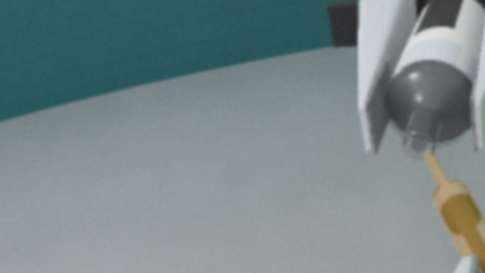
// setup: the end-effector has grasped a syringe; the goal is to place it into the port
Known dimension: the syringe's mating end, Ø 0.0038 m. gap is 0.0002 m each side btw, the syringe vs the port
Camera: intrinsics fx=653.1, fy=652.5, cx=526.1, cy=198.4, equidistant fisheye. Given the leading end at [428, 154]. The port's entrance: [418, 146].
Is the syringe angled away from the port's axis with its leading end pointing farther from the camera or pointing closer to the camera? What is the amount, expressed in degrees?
closer, 2 degrees
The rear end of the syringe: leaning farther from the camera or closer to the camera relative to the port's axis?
farther
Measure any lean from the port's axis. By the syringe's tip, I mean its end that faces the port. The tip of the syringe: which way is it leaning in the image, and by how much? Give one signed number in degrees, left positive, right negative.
28°
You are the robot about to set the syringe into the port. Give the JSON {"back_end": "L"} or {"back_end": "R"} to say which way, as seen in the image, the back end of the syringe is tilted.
{"back_end": "R"}
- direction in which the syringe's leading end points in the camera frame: [-0.43, -0.65, 0.63]
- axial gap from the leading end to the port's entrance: 4 mm
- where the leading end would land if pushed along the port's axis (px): [430, 146]
